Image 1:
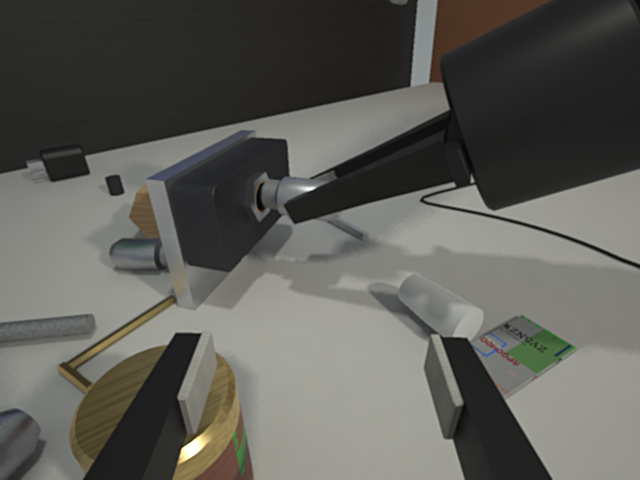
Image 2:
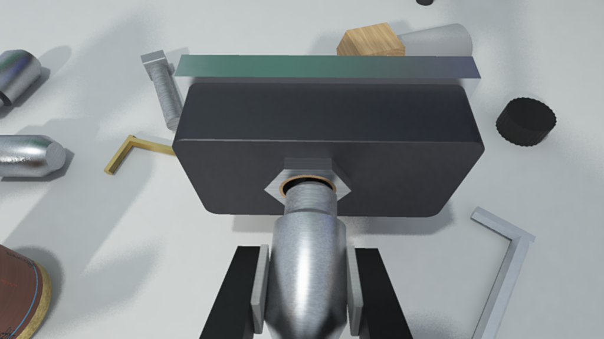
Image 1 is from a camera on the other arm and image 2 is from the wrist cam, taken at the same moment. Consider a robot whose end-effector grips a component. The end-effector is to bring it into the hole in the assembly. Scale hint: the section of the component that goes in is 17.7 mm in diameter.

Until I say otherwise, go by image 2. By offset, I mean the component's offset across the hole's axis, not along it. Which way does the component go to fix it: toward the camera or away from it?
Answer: Away from the camera, 2 mm.
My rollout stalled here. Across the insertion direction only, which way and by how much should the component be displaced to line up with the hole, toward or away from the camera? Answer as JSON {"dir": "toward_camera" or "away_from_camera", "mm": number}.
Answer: {"dir": "away_from_camera", "mm": 2}
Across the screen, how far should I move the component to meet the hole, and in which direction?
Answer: 1 mm to the left
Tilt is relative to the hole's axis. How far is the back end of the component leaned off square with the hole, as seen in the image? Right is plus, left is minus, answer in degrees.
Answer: -2°
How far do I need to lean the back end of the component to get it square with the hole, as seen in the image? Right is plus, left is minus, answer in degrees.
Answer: 2°
